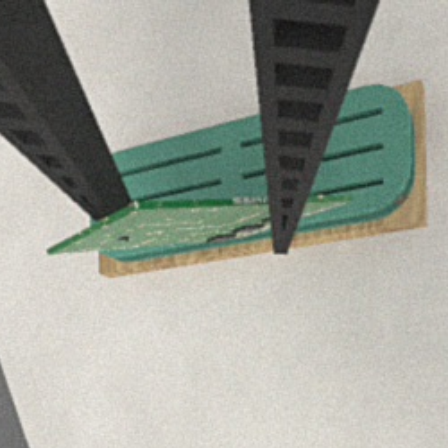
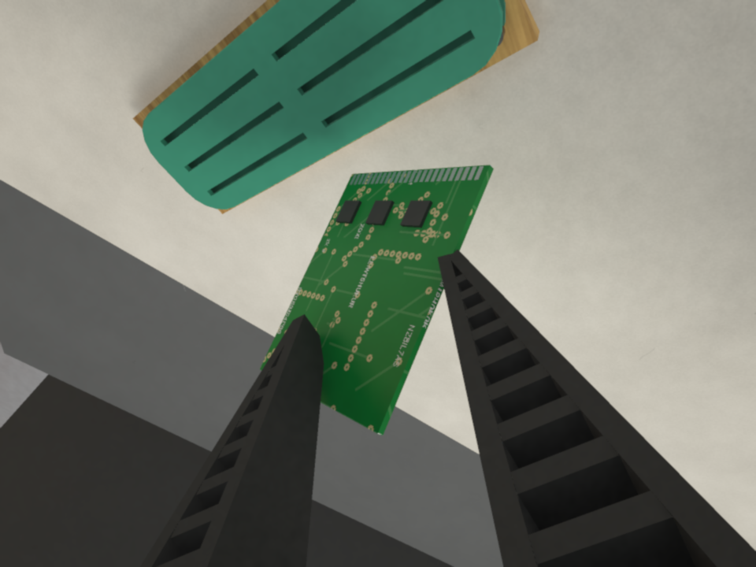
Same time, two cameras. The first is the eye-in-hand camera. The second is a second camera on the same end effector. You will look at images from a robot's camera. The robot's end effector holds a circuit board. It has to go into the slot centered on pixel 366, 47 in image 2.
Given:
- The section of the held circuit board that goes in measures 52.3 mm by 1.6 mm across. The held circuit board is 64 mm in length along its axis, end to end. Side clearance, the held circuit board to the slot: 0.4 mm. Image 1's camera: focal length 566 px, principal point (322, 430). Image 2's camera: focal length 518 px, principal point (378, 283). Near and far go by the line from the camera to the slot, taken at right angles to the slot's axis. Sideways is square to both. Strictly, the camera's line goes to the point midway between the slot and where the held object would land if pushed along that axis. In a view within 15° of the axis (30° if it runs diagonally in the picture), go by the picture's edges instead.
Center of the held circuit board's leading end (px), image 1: (290, 218)
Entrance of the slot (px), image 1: (308, 162)
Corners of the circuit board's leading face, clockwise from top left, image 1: (240, 232), (350, 195), (351, 201), (241, 237)
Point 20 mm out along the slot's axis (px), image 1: (283, 131)
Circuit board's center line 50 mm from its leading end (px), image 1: (139, 228)
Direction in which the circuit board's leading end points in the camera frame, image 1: [0.70, -0.29, 0.65]
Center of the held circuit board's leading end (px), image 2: (413, 171)
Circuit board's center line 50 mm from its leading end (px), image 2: (335, 345)
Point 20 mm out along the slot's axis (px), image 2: (341, 77)
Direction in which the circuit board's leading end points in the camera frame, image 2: [0.40, -0.90, 0.18]
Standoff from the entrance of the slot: 22 mm
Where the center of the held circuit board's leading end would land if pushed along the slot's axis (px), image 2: (431, 130)
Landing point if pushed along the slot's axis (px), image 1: (317, 244)
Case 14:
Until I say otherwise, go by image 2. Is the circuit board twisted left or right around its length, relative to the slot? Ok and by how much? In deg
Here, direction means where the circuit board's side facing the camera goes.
Right, 1.5 degrees
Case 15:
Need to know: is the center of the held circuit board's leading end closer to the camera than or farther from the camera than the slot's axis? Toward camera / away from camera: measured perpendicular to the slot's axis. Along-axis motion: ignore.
Farther
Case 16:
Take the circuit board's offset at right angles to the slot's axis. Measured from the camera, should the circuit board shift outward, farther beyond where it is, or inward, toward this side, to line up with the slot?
Inward
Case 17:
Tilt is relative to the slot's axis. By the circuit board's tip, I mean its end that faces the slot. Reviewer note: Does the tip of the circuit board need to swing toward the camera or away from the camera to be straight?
The tip needs to swing 31.3° away from the camera.
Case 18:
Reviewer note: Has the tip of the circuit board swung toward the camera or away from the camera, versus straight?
The tip has swung 31.3° toward the camera.
